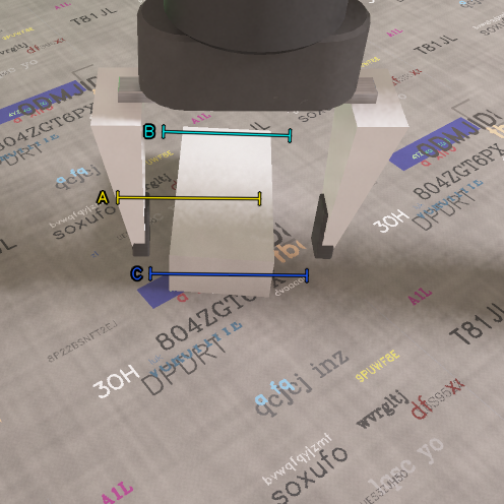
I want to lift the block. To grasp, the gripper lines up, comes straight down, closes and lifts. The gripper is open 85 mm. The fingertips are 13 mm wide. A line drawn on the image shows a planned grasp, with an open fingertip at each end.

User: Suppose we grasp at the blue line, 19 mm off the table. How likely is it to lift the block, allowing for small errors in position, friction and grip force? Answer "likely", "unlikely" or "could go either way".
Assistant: likely
